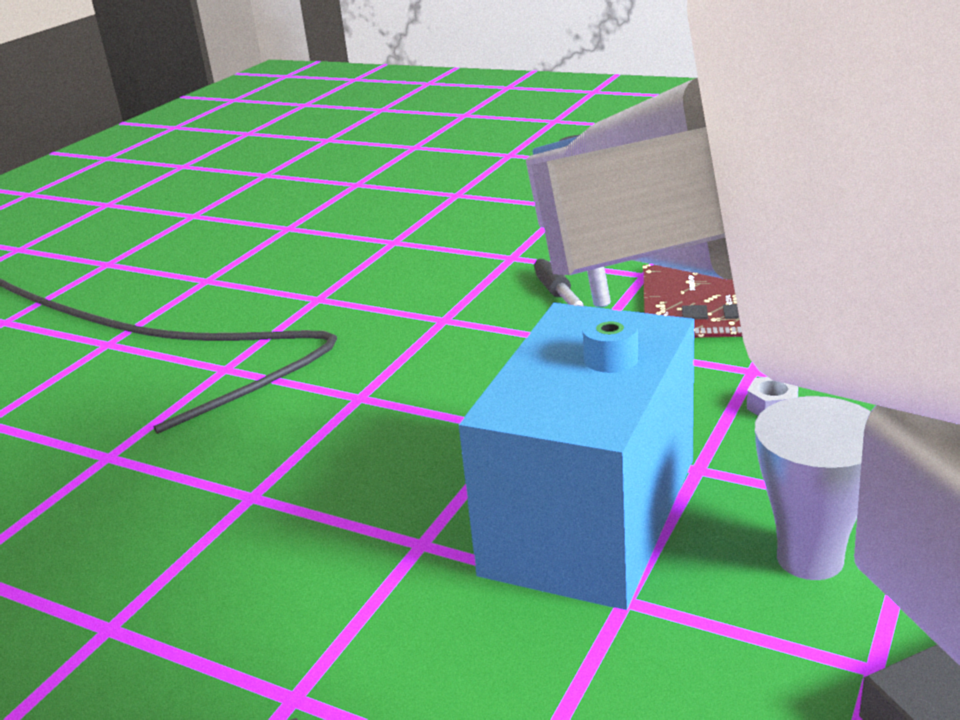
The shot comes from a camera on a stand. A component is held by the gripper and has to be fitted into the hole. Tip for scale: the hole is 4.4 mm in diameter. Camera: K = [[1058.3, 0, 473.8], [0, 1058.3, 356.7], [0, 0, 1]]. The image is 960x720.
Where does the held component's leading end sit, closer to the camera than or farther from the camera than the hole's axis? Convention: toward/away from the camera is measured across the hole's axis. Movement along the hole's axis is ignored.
Closer

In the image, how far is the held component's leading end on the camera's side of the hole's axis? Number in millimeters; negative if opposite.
+1.9

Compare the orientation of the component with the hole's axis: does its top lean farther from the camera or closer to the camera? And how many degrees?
7° farther

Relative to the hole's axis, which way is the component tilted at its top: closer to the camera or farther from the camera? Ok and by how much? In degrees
7° farther

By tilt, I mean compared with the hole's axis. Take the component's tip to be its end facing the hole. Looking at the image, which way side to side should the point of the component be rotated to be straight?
Left

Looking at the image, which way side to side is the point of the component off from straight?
Right
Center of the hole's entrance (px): (610, 327)
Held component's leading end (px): (602, 305)
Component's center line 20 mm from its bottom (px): (587, 224)
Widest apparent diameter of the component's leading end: 12 px
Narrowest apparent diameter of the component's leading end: 4 px
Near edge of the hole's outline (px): (610, 332)
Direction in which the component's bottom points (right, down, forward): [0.22, 0.90, 0.37]
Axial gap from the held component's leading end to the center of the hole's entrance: 7.2 mm
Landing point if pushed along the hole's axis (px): (603, 331)
